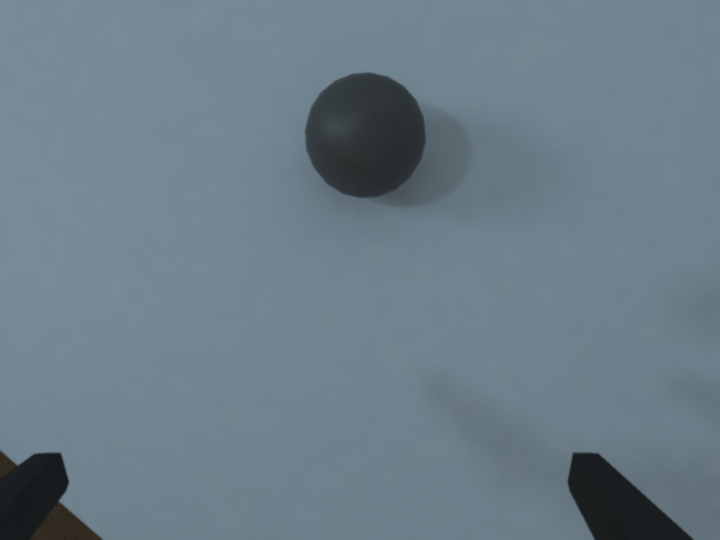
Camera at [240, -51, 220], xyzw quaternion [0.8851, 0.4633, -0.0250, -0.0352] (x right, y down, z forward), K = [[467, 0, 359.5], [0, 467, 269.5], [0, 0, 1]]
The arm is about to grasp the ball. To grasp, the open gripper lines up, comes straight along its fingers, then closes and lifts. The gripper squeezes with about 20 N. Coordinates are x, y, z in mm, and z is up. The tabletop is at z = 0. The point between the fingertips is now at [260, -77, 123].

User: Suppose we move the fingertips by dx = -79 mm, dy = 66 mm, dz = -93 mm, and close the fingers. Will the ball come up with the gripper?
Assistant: Yes.

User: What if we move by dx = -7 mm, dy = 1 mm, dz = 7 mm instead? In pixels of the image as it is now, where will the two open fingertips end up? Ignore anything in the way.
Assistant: [26, 446] and [569, 446]
